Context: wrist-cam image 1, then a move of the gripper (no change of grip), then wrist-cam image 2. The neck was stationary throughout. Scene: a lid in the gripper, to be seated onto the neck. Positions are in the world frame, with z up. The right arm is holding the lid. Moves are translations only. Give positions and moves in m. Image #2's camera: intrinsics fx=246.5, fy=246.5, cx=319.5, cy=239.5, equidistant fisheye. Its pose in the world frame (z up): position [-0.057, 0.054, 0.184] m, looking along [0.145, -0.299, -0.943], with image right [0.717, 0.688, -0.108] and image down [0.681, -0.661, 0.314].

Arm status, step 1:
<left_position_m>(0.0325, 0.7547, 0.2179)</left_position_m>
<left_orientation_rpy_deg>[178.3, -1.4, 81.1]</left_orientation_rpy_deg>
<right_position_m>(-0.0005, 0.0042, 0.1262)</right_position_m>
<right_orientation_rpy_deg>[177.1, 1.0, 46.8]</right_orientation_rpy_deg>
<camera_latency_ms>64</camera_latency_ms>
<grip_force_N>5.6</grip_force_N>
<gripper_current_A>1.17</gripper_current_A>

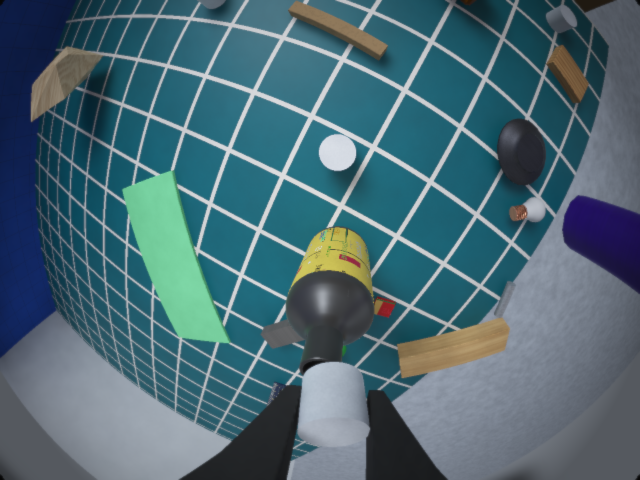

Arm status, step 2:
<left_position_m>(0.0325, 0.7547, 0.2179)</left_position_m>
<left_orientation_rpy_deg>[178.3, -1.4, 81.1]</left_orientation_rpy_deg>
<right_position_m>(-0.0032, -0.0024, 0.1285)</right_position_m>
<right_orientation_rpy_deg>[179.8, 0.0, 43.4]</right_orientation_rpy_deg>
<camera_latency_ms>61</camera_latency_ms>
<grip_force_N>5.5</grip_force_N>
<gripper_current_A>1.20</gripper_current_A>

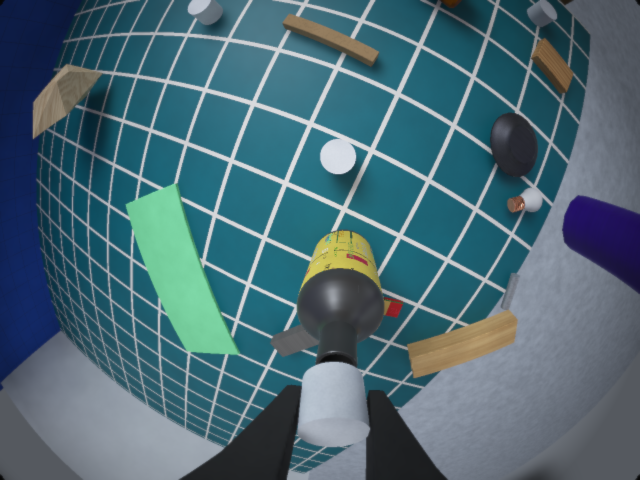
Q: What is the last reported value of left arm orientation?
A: [178.3, -1.4, 81.1]
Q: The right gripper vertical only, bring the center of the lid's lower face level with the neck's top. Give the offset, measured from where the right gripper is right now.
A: (0.0000, 0.0000, -0.0078)
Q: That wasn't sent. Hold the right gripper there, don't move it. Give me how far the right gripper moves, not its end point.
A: (0.0000, 0.0000, 0.0000)
